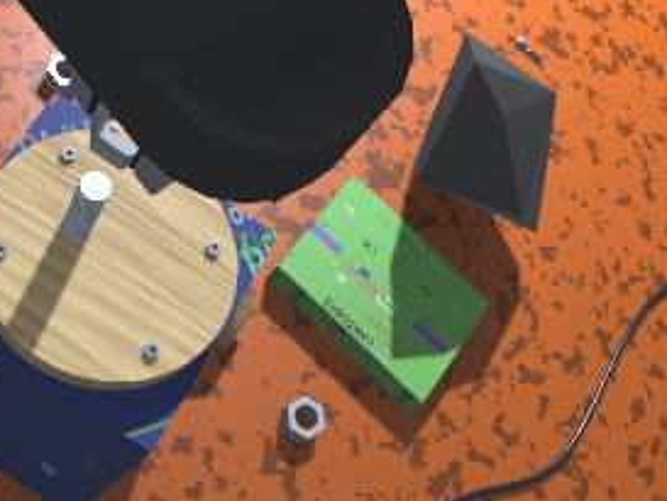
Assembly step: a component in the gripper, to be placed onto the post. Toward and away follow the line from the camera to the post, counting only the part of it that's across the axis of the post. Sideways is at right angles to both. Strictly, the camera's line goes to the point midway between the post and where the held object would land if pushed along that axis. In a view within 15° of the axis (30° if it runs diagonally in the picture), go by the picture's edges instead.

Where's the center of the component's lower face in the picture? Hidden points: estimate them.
(119, 138)

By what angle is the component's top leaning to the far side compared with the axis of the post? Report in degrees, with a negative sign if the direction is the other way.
-1

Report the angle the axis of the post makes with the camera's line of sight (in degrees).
30

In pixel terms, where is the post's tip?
(95, 185)

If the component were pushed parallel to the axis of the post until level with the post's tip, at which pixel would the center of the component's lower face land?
(98, 183)

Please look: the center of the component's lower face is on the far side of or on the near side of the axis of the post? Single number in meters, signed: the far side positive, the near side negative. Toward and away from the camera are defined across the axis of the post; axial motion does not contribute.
+0.001

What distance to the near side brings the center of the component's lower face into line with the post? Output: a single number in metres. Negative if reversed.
+0.001
